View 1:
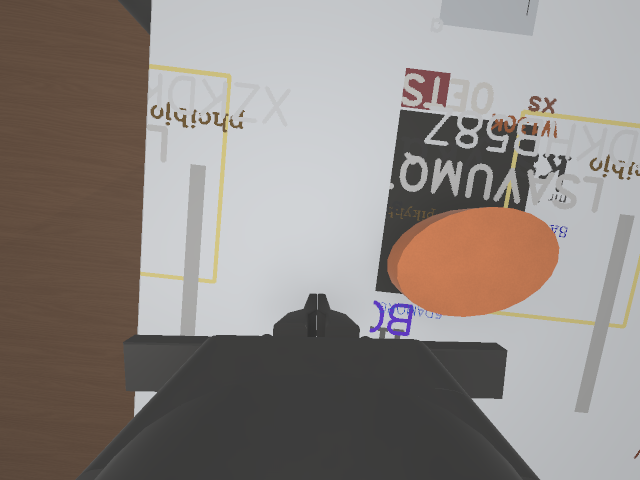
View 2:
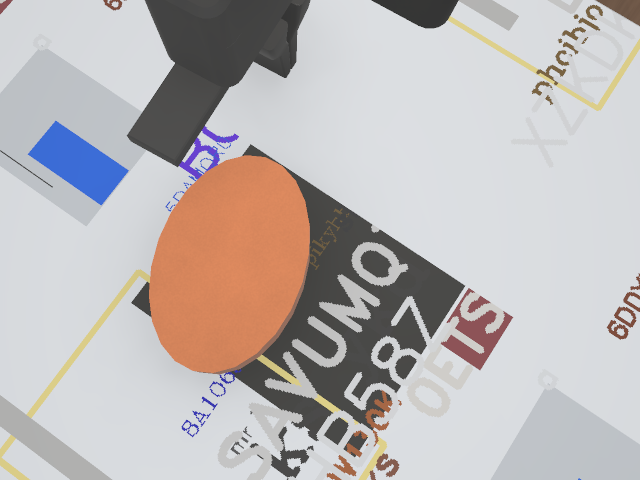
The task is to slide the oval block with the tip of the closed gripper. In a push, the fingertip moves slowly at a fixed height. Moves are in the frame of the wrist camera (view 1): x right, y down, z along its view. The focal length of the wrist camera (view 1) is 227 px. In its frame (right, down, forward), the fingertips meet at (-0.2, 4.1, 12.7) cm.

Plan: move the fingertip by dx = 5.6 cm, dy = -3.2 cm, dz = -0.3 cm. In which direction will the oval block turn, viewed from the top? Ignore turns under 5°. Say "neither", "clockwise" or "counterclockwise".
clockwise
